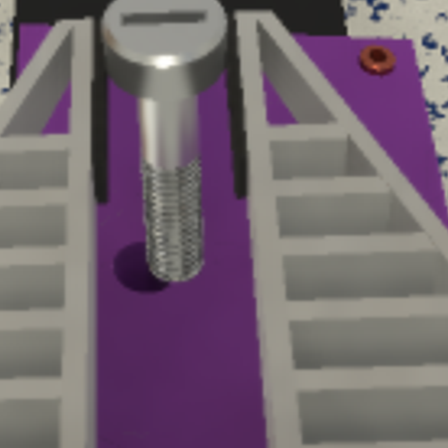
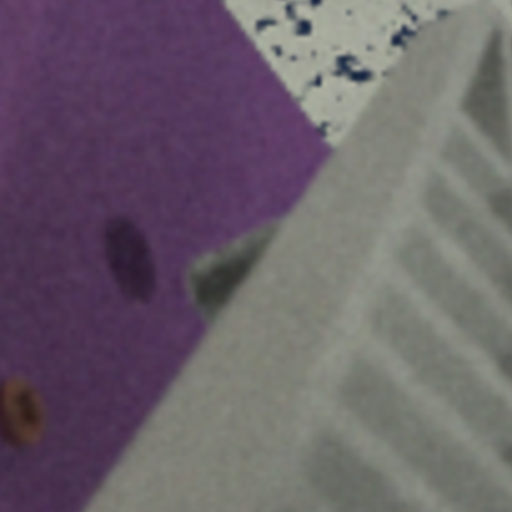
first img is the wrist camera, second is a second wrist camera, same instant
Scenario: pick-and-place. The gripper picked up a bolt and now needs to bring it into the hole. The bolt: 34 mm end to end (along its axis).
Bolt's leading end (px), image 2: [208, 296]

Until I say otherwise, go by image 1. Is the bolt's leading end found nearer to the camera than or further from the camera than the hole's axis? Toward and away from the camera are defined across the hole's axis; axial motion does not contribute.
Nearer

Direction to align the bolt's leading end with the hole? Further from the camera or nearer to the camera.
Further
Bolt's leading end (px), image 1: [175, 261]
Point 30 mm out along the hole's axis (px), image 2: [484, 128]
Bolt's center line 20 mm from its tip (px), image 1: [169, 128]
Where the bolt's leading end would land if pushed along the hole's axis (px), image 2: [144, 319]

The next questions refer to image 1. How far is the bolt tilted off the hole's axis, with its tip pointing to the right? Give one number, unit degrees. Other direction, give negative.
6
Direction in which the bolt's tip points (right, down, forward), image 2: [-0.83, 0.40, 0.38]
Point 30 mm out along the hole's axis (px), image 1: [165, 68]
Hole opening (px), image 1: [145, 267]
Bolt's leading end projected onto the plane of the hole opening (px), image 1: [171, 295]
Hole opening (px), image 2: [129, 259]
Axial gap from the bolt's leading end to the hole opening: 5.7 mm
